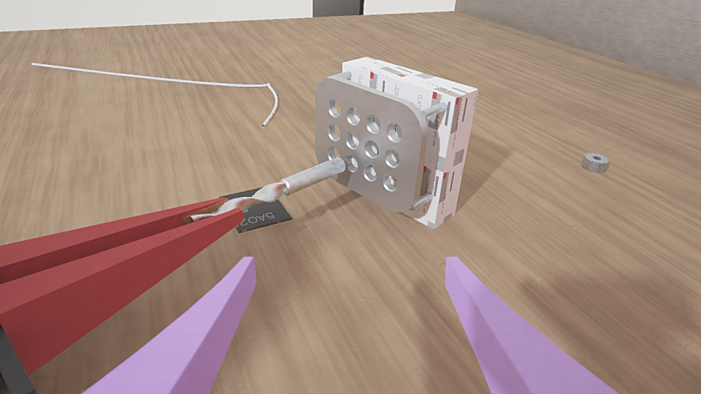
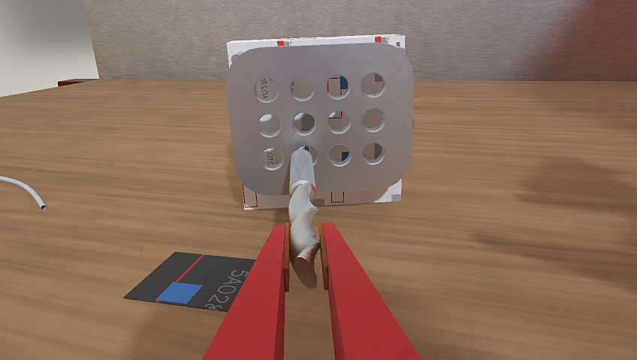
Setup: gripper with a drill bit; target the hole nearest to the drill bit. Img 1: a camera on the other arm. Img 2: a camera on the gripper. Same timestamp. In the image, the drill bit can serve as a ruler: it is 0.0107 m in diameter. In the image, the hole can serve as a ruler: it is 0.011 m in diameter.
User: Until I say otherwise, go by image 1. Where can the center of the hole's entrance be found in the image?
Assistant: (351, 163)

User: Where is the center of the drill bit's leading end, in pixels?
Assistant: (340, 164)

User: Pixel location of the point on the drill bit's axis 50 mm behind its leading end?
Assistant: (283, 188)

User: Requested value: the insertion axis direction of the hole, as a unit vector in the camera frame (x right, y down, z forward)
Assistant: [0.70, -0.35, 0.62]

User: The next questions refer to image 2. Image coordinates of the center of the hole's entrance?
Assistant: (305, 157)

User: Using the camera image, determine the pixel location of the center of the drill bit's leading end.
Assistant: (301, 159)

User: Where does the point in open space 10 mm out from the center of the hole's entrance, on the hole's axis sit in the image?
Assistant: (306, 162)

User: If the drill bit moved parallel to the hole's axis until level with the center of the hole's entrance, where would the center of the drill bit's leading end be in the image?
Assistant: (301, 154)

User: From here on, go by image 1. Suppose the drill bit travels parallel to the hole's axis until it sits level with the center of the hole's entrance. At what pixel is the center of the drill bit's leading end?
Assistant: (348, 160)

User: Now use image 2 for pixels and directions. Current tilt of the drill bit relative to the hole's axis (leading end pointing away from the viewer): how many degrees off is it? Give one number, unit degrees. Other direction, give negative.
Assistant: 1

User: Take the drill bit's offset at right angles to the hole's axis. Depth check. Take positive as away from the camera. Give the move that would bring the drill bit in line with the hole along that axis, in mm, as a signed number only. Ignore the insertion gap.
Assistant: +1.4

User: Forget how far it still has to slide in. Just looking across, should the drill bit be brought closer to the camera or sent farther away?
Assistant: farther away
